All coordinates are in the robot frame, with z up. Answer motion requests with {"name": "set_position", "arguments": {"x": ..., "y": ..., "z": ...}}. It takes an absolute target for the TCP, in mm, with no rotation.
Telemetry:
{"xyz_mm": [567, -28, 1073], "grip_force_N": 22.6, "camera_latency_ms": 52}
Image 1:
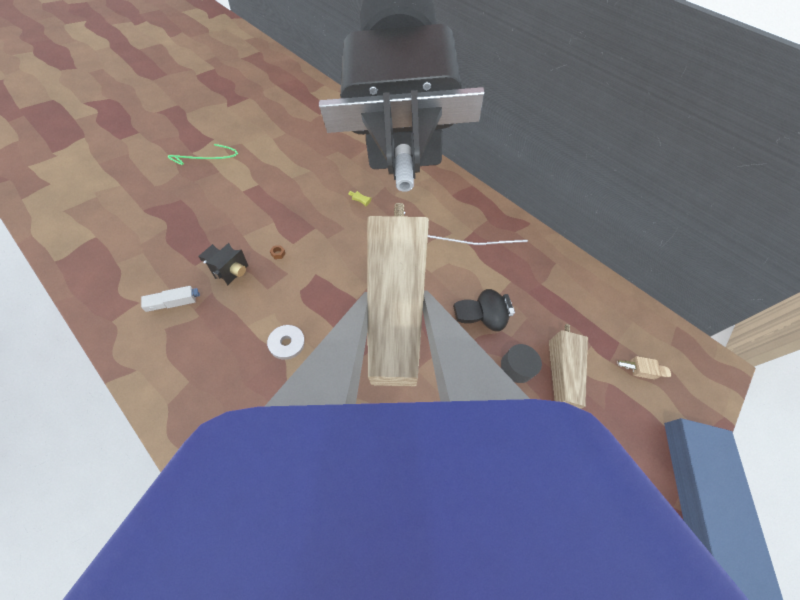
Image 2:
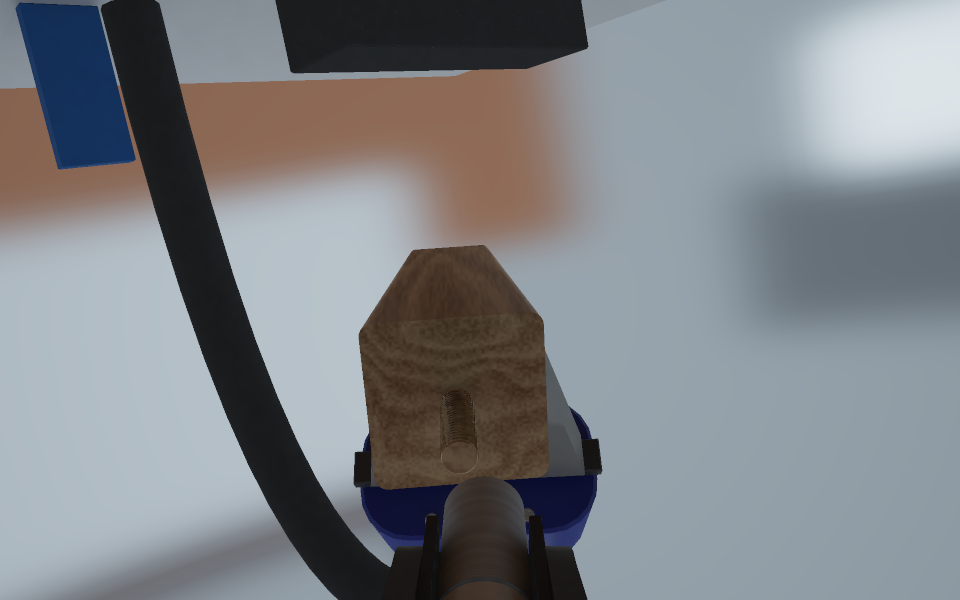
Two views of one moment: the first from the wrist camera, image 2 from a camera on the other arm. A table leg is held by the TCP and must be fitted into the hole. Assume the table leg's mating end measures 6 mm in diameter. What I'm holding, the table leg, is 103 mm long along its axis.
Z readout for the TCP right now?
1073

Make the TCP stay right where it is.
{"name": "set_position", "arguments": {"x": 567, "y": -28, "z": 1073}}

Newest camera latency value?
52 ms
